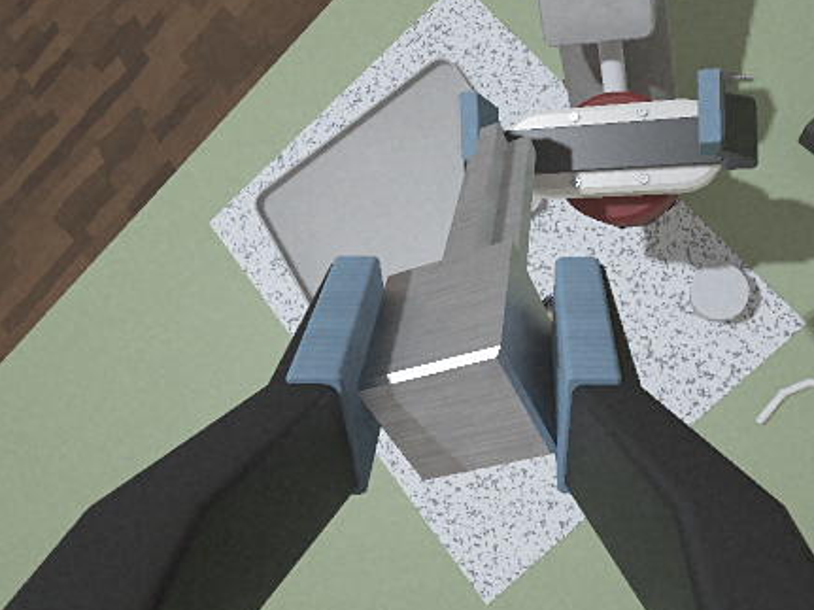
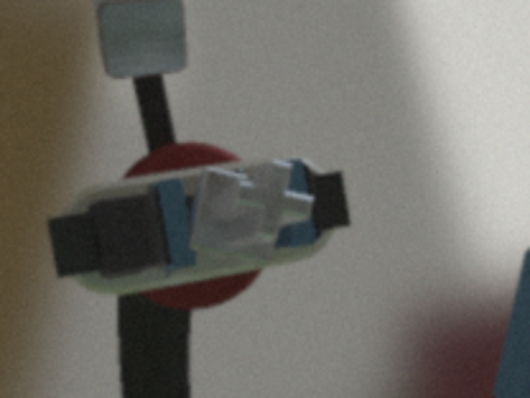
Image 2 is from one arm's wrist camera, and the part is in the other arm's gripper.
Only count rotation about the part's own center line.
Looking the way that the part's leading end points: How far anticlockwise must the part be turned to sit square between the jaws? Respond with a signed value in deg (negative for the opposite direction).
-22
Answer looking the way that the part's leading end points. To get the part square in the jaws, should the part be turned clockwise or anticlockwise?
clockwise
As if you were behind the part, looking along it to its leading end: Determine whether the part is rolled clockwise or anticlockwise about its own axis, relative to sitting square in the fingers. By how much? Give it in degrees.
anticlockwise, 22°
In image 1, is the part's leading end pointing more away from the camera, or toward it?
away
